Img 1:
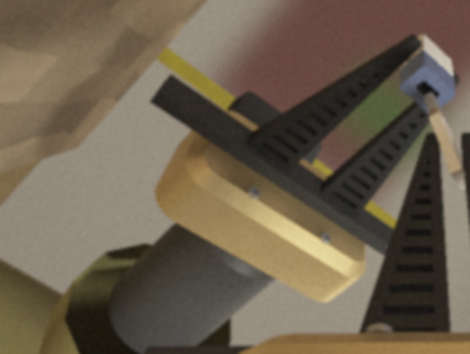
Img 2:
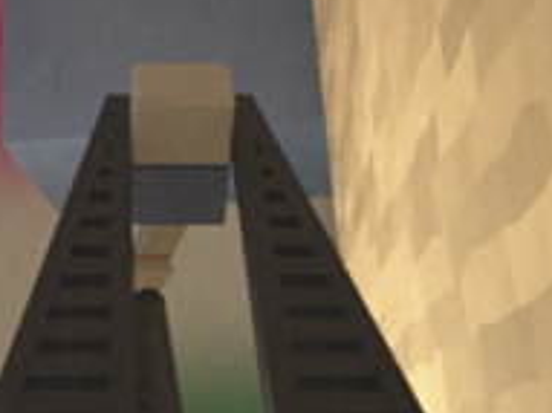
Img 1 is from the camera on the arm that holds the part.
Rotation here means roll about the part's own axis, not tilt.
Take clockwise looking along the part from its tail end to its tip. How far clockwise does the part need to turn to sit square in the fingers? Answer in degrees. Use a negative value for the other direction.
24
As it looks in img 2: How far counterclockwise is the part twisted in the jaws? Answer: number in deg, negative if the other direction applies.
-24
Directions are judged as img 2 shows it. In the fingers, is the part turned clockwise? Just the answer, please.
yes
